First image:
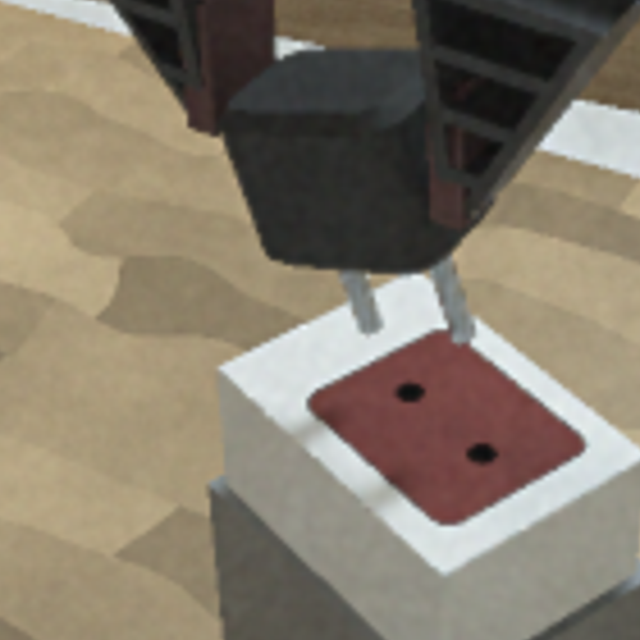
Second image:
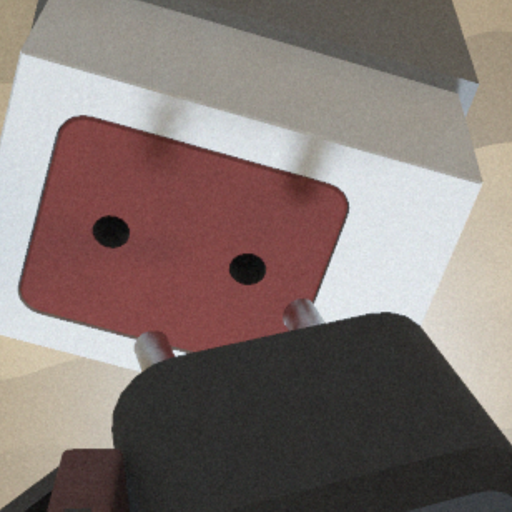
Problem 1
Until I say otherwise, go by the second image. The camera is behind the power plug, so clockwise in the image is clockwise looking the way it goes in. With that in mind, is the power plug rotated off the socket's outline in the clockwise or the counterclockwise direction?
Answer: It's rotated off in the counterclockwise direction.

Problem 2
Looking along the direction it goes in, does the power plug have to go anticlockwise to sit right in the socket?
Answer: No

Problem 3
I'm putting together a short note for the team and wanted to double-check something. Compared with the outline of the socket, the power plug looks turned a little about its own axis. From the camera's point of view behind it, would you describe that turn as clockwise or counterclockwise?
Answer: Counterclockwise

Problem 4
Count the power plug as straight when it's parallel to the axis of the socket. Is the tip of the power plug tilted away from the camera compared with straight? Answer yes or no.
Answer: yes

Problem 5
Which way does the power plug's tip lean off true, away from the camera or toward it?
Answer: Away

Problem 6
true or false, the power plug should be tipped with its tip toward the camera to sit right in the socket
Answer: true

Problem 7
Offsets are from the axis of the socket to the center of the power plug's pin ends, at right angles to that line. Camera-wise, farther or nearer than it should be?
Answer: Farther

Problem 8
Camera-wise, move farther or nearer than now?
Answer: Nearer

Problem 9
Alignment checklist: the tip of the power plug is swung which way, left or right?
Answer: left

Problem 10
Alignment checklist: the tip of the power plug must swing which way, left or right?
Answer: right

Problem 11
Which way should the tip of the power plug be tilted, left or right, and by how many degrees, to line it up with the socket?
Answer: Right, 19 degrees

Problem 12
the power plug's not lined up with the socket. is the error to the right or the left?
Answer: to the right
